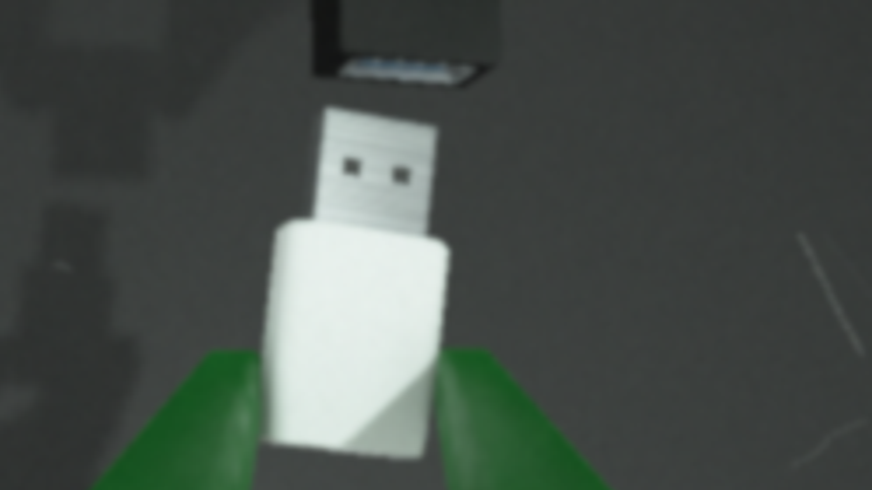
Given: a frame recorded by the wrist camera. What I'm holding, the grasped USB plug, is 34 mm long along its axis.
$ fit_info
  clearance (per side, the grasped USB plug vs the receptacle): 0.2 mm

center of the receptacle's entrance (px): x=406, y=71
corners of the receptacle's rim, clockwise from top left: x=343, y=73, x=358, y=60, x=469, y=69, x=452, y=81
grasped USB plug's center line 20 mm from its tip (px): x=354, y=313
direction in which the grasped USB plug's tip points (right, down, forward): [0.11, -0.99, 0.11]
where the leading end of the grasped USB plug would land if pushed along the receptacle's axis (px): x=373, y=64

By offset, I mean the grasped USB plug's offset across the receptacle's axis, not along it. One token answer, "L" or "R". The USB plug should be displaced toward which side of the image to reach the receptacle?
R

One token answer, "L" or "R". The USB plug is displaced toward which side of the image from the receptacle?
L

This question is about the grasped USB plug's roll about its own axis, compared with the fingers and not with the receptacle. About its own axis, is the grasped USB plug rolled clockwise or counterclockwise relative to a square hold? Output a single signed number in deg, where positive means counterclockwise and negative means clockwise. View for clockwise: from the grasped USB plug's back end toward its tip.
-18

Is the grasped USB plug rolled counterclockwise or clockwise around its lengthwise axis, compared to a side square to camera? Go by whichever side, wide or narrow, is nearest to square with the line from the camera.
clockwise
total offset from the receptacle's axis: 4.5 mm
